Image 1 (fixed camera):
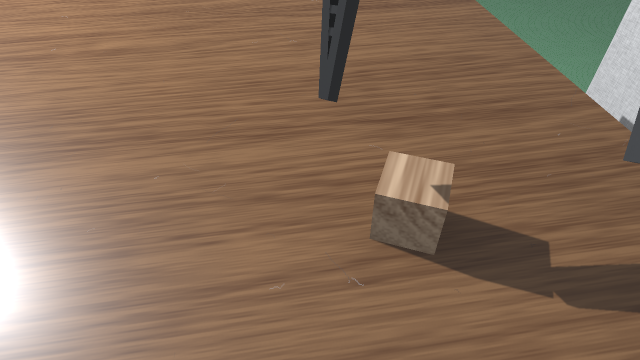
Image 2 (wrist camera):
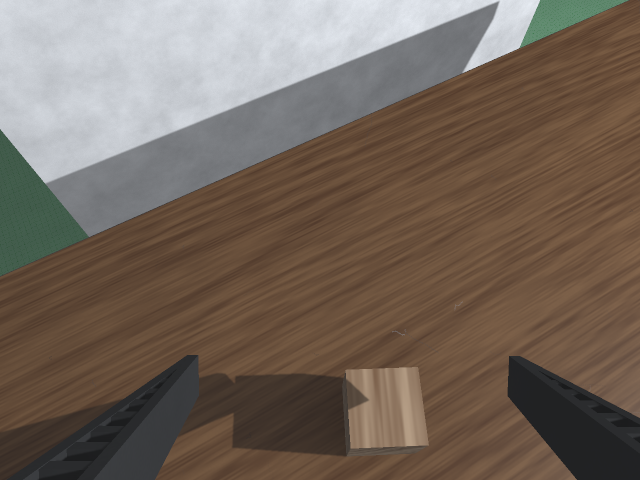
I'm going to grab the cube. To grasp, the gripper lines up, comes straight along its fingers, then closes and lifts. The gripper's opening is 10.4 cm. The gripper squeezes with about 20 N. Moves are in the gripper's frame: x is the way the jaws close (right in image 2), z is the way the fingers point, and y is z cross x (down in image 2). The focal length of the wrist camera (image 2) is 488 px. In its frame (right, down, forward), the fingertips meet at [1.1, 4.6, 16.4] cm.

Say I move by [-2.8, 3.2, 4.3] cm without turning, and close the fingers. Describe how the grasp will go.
A finger hits the cube on the way in.
